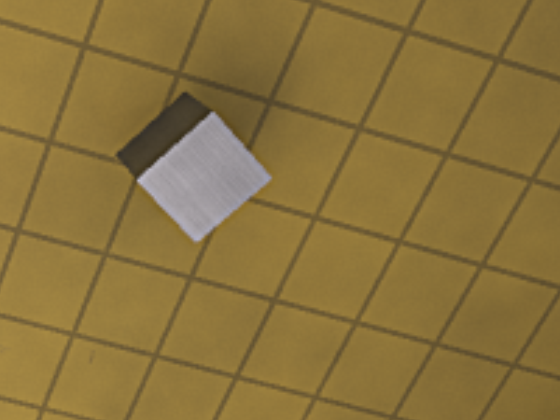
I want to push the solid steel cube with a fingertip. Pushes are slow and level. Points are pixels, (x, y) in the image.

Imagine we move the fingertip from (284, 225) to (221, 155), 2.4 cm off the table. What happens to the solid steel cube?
It slides, and turns counterclockwise by about 45° (seen from above).
